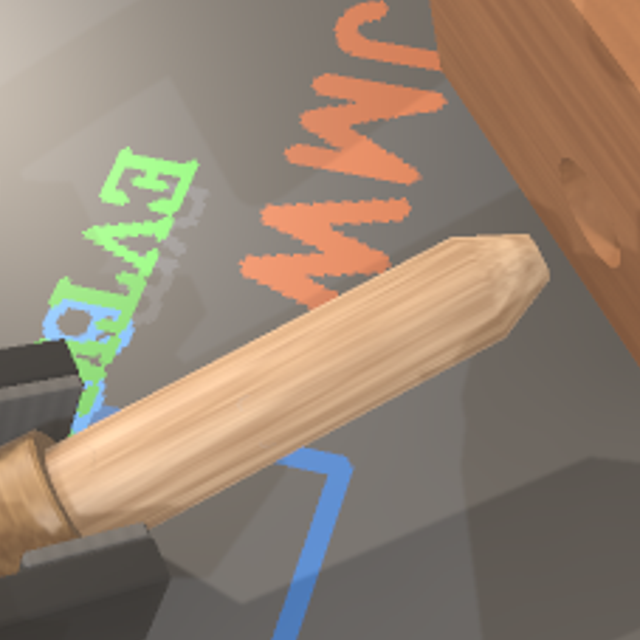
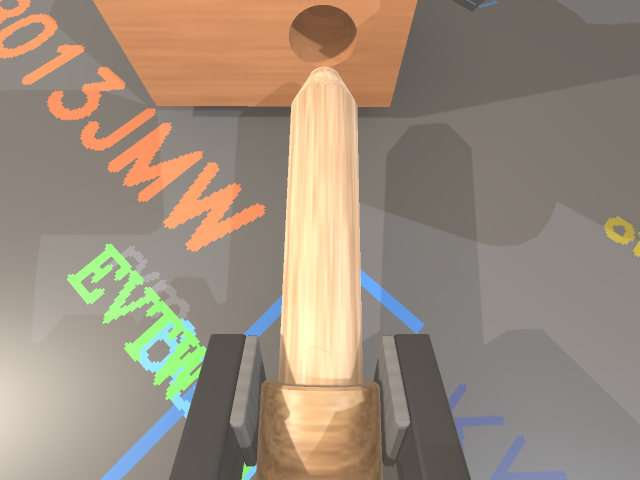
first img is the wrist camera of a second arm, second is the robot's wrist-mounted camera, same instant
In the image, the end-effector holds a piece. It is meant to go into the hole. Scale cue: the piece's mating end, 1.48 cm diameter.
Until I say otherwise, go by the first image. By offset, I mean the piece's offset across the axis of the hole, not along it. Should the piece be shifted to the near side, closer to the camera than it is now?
Yes
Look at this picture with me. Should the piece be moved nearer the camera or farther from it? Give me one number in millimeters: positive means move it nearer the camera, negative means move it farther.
+2.9 mm
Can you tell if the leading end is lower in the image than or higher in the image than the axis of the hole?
Lower
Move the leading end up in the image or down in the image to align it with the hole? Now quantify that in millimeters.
Up, 2.1 mm
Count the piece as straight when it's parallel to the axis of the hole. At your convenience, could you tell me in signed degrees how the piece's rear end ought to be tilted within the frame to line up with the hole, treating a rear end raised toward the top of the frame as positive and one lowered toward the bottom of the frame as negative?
+2°
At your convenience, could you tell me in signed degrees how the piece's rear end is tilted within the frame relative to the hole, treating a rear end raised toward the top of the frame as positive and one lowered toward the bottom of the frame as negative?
-2°
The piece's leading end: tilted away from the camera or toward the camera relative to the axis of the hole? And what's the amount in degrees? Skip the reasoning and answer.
Toward, 4°
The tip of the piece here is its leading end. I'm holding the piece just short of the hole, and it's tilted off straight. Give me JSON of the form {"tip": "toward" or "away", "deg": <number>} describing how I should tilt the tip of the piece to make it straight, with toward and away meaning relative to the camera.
{"tip": "away", "deg": 4}
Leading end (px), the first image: (537, 256)
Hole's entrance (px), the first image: (589, 212)
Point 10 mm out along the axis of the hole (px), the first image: (522, 246)
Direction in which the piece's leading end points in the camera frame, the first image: [0.87, -0.47, 0.15]
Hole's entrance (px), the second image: (323, 38)
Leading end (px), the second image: (324, 77)
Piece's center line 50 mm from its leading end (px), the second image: (321, 293)
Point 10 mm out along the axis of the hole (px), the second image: (322, 71)
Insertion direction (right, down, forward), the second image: [0.01, -0.93, 0.37]
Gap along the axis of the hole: 8.1 mm
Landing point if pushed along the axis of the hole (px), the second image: (324, 52)
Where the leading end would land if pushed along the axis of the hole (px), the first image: (591, 229)
